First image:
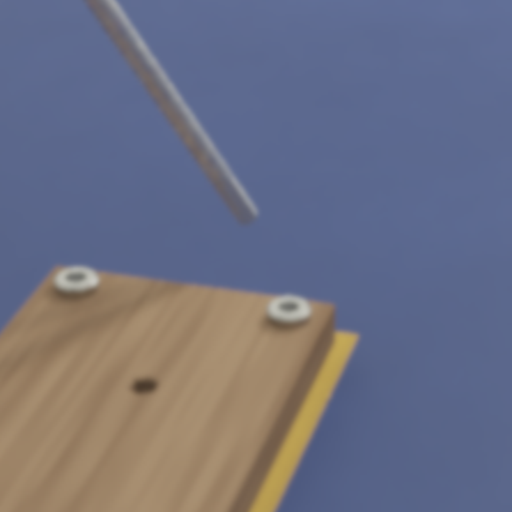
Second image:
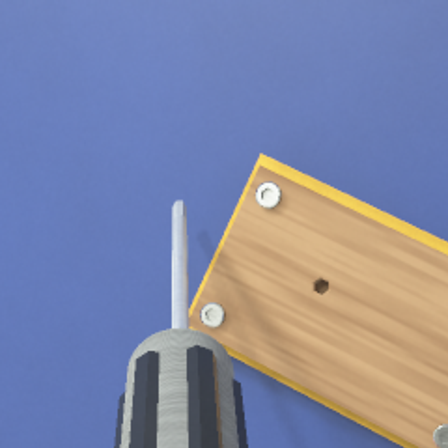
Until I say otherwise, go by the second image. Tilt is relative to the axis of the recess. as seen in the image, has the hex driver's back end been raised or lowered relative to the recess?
it's been lowered.

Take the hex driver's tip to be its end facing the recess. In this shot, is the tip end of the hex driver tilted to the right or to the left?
It's tilted to the left.

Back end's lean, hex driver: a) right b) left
a

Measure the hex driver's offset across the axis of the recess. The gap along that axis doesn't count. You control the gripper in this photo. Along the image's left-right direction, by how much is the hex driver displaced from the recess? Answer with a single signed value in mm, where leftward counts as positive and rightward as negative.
+35 mm

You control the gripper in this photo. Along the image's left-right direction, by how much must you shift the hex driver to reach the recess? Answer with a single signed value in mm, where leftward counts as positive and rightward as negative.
-35 mm

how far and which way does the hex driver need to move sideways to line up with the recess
35 mm right

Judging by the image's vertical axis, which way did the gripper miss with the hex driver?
Up
